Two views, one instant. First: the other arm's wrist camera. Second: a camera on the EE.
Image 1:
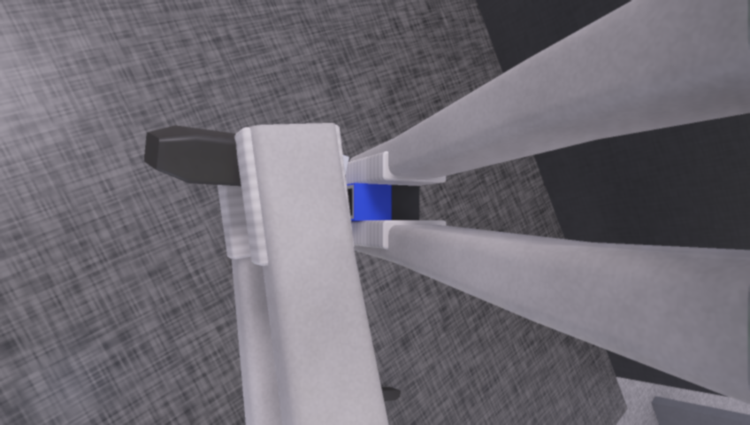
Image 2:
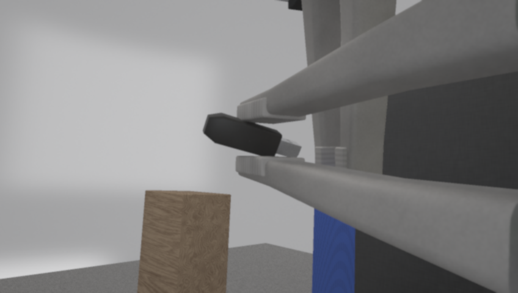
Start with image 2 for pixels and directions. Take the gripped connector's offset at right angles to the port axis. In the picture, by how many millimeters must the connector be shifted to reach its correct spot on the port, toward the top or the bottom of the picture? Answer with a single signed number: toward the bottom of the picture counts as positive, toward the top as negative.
+17.4 mm
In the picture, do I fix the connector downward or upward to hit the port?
Fix it downward in the picture.
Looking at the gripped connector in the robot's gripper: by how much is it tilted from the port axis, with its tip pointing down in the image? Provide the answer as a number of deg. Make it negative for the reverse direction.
14
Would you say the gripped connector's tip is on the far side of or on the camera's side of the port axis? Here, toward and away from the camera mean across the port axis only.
far side
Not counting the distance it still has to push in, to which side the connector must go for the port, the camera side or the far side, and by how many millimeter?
To the camera side, 6.9 mm.
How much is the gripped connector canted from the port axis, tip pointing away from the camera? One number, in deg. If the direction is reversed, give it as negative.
1
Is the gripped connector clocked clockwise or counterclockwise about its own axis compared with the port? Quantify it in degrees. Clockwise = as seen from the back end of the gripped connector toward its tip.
clockwise, 18°
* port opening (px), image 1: (347, 202)
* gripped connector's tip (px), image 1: (338, 168)
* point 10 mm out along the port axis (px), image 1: (317, 201)
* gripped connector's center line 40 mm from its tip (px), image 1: (189, 154)
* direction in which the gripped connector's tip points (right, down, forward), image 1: [0.72, 0.00, 0.69]
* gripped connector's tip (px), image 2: (296, 150)
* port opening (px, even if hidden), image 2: (322, 185)
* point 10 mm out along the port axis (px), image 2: (304, 186)
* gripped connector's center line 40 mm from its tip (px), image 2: (221, 128)
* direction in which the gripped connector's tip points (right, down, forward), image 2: [0.91, 0.26, 0.34]
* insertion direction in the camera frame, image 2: [0.94, 0.01, 0.34]
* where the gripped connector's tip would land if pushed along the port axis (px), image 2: (315, 151)
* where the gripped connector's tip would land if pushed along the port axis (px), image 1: (372, 170)
